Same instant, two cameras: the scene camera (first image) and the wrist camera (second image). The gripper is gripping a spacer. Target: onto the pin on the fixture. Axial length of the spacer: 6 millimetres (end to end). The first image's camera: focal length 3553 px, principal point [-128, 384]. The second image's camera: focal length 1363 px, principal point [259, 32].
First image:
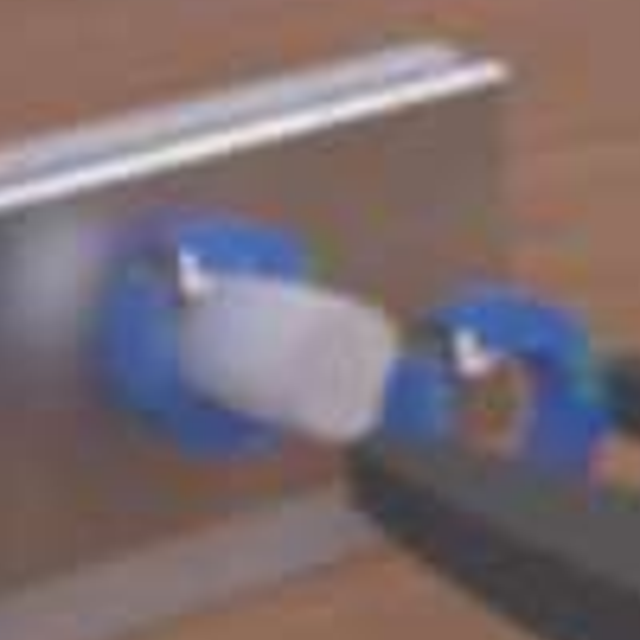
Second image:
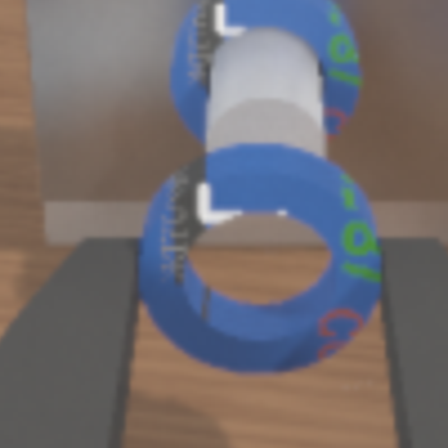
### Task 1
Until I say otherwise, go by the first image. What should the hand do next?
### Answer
Move the spacer 1 mm away from the camera. Then slide it straight on.
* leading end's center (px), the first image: [470, 412]
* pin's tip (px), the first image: [346, 372]
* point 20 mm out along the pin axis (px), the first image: [481, 410]
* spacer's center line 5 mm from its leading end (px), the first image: [505, 423]
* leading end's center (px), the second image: [259, 243]
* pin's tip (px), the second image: [265, 150]
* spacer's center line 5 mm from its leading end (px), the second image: [259, 270]
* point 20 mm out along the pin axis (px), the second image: [266, 245]
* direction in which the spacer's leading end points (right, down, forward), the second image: [0.00, -0.42, 0.91]
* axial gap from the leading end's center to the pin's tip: 19 mm
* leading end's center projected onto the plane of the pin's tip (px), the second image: [259, 151]
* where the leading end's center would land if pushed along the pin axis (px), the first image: [341, 375]
